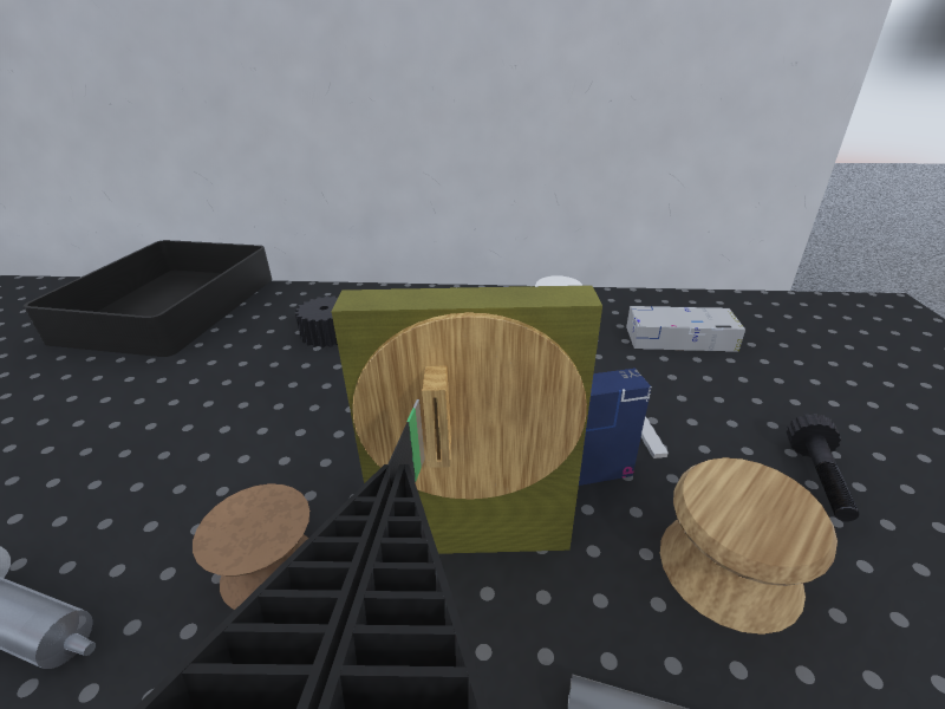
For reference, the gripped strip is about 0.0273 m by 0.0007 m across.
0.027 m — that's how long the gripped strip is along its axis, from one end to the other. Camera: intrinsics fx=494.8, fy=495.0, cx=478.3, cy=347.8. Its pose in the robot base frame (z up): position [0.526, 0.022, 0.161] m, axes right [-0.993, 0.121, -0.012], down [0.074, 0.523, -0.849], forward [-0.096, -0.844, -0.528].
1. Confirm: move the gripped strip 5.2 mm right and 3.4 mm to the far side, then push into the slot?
No. Tilt the gripped strip's tail end 12° right and 6° to the near side, pivoting on its leading end. Then make that move, and push it straight in.

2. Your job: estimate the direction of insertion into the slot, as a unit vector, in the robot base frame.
[-0.10, -1.00, 0.00]

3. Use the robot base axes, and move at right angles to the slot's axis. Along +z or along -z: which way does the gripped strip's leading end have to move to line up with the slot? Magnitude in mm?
-z, 4.1 mm

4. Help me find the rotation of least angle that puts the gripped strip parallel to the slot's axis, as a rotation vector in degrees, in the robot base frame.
[4, 0, 13]

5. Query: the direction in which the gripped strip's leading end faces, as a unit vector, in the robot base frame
[-0.32, -0.94, 0.07]
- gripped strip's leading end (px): (421, 430)
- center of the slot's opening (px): (436, 430)
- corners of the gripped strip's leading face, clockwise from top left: (417, 400), (419, 400), (424, 458), (422, 457)
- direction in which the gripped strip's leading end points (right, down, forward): [0.20, -0.58, 0.79]
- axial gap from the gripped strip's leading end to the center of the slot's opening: 4.3 mm
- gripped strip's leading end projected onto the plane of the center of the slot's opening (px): (422, 421)
